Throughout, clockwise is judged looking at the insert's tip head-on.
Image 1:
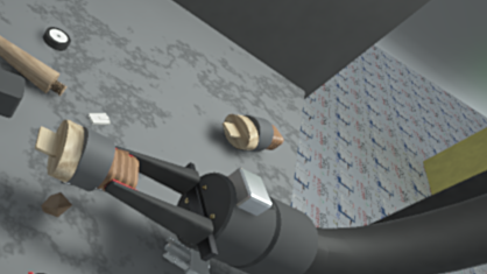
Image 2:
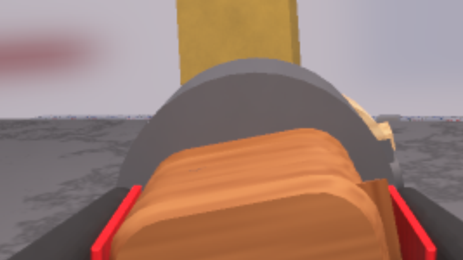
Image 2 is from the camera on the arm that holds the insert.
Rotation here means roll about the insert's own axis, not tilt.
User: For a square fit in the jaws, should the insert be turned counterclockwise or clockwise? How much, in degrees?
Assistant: Counterclockwise, 10°
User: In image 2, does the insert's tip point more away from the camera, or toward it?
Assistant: Away
